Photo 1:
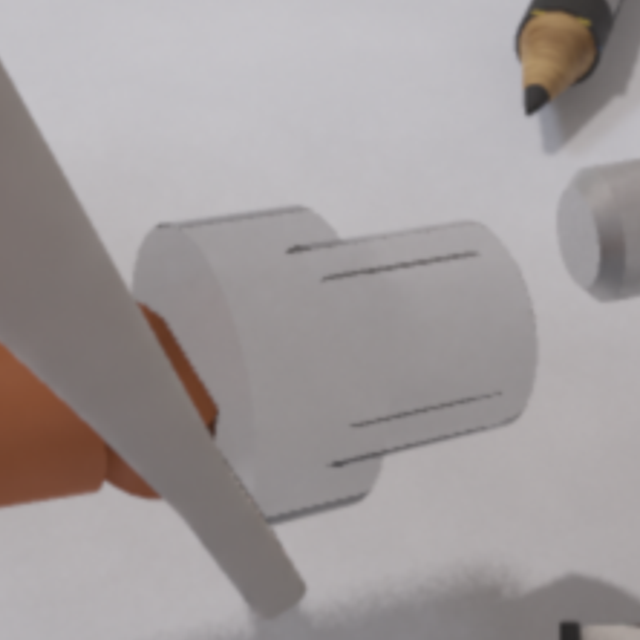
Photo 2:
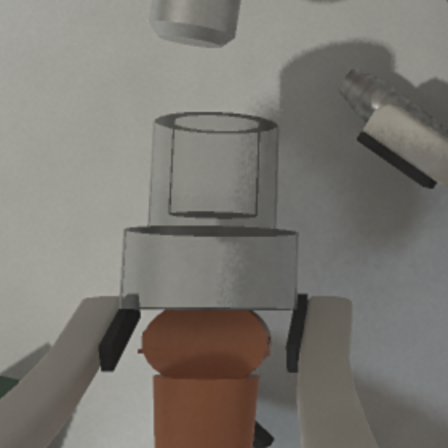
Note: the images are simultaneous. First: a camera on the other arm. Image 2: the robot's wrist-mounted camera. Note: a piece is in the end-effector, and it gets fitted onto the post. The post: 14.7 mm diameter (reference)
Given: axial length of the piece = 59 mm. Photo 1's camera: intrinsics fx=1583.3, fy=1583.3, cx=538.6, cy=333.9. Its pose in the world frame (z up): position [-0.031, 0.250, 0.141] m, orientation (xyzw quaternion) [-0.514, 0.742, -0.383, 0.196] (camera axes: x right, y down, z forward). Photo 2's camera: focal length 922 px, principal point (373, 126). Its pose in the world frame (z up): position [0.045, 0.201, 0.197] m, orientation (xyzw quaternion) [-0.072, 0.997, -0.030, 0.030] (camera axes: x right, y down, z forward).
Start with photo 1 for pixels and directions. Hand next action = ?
Tilt the piece's rear end 10.5 degrees away from the camera, pivoting on its leading end. Shift the piece 7.0 mm up in the image and 1.5 mm away from the camera. Then guide it straight on.
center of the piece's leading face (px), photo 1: (480, 324)
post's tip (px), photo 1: (577, 238)
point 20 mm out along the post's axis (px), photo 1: (398, 269)
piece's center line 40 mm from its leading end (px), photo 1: (96, 400)
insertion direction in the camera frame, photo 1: [0.91, -0.18, 0.37]
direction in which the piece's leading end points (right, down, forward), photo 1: [0.83, -0.17, 0.53]
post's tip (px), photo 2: (190, 41)
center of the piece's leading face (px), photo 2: (216, 123)
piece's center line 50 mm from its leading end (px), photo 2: (204, 424)
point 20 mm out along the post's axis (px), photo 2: (171, 158)
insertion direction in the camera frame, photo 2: [0.14, -0.99, 0.06]
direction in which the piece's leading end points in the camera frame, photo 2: [0.01, -0.98, 0.18]
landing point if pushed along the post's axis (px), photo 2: (228, 50)
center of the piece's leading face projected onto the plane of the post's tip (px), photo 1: (594, 302)
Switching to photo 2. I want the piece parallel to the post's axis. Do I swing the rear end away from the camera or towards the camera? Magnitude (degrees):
away, 8.6 degrees
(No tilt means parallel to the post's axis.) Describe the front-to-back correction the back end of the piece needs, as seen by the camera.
Leaning away from the camera
